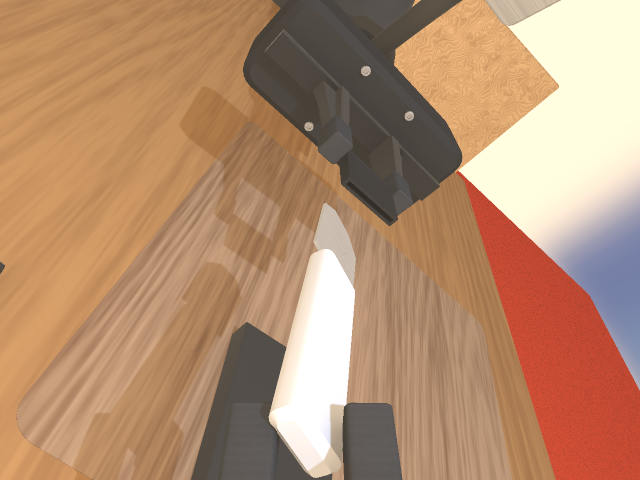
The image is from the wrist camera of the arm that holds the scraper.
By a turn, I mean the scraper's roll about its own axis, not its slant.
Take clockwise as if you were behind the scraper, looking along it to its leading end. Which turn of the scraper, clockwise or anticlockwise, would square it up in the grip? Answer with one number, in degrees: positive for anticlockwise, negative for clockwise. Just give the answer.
-28.5
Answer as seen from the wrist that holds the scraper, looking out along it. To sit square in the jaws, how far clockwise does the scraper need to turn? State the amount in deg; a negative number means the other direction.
28.5
